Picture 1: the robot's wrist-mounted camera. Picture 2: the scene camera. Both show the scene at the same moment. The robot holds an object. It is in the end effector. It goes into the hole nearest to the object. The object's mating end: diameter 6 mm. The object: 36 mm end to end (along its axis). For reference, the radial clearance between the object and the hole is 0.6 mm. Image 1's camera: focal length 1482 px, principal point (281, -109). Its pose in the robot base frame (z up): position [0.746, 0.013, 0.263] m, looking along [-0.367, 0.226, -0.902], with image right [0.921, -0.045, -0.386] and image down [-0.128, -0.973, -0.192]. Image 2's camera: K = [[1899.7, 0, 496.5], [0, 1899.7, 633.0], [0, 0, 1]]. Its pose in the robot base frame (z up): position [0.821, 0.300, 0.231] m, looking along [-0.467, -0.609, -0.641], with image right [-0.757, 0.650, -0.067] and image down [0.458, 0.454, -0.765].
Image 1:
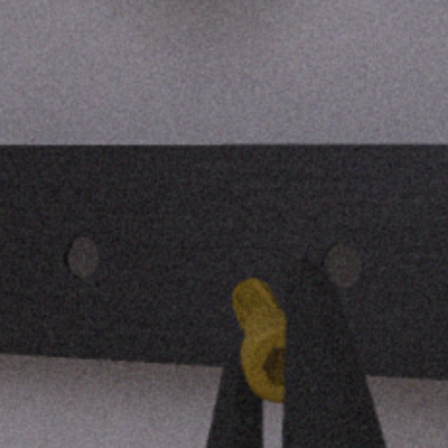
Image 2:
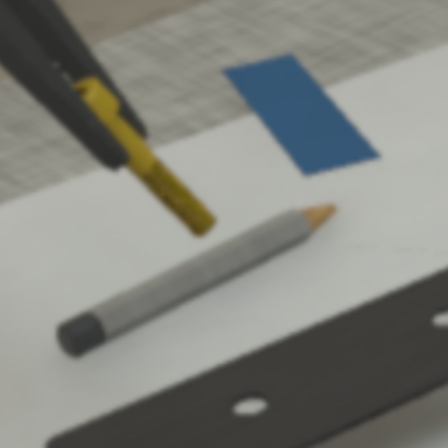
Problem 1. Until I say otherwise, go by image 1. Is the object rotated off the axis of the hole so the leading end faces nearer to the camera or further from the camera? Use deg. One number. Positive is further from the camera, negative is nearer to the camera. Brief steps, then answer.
Leading end at (252, 298)
30 mm back along its center line: (277, 353)
If it were straight, that would be at (155, 311)
The difference has a component of 102.2 px nearer to the camera
At about 7.24 px/mm, that's 102.2 / 7.24 = 14.1 mm
Its back end leans asin(14.1 / 30) = 28° that way, so its leading end points further from the camera
Answer: 28
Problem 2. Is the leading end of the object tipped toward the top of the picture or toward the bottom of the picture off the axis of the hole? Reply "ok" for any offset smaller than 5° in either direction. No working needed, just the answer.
up
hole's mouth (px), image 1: (341, 265)
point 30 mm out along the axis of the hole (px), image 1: (271, 272)
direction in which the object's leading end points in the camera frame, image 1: [-0.13, 0.05, 0.99]
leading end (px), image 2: (205, 227)
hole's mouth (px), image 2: (249, 403)
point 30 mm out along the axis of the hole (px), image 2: (226, 273)
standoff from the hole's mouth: 39.2 mm
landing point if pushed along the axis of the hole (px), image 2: (237, 398)
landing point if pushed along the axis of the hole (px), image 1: (346, 285)
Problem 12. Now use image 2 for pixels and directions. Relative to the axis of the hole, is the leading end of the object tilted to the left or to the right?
right
